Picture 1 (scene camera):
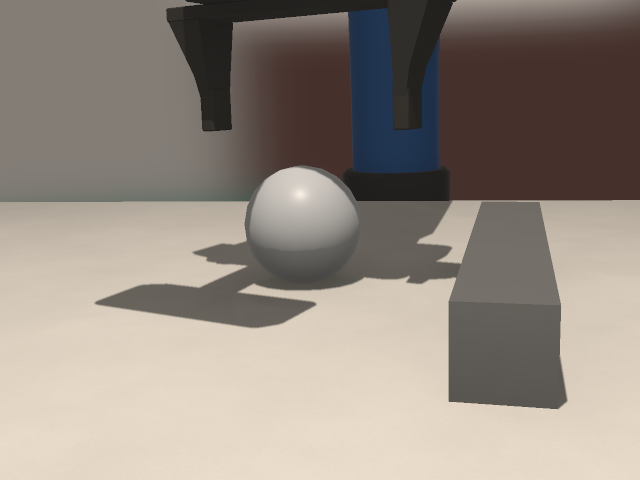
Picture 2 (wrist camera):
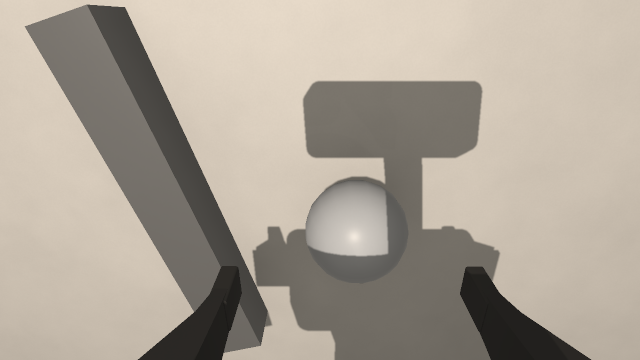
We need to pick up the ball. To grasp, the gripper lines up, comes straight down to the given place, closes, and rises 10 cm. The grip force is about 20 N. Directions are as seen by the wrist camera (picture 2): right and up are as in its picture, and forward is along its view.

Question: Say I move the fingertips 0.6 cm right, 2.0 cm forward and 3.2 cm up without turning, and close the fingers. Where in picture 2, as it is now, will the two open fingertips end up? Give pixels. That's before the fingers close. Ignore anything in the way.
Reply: [264, 195] and [456, 194]

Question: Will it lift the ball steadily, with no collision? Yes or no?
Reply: No
